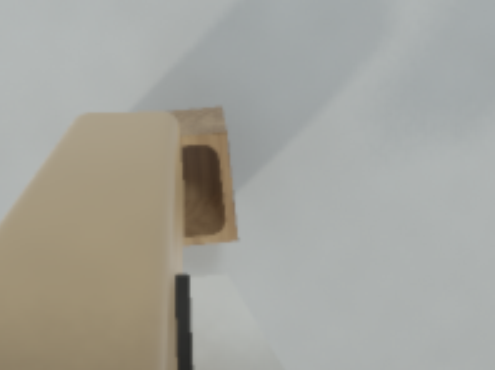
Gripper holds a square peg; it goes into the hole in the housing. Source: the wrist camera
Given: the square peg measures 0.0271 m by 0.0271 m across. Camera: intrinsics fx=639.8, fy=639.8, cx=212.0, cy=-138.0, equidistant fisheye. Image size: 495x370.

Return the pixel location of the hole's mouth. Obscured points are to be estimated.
(172,193)
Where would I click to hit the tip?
(127,163)
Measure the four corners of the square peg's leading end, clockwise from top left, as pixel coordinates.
(69,113), (178,110), (185,209), (79,211)
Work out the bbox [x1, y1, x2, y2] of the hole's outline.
[117, 142, 227, 240]
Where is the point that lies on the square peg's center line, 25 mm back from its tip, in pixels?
(116,198)
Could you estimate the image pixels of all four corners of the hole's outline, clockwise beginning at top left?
(117,150), (217,142), (227,233), (129,240)
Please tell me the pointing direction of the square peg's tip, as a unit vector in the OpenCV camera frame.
[-0.04, 0.14, 0.99]
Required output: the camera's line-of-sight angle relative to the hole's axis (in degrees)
17.6
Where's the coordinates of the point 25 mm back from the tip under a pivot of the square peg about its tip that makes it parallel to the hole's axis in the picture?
(114,191)
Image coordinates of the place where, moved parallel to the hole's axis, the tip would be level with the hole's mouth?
(136,144)
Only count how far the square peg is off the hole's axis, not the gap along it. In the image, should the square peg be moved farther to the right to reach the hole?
Yes
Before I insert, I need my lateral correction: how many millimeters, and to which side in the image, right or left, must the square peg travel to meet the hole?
13.8 mm, right
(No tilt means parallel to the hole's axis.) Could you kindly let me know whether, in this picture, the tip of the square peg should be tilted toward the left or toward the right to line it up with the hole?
The tip should be tilted toward the right.
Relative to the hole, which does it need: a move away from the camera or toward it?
away
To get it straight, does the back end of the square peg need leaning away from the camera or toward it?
Toward the camera
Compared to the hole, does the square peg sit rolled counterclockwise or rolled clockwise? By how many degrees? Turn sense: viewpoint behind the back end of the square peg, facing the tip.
2.3° clockwise
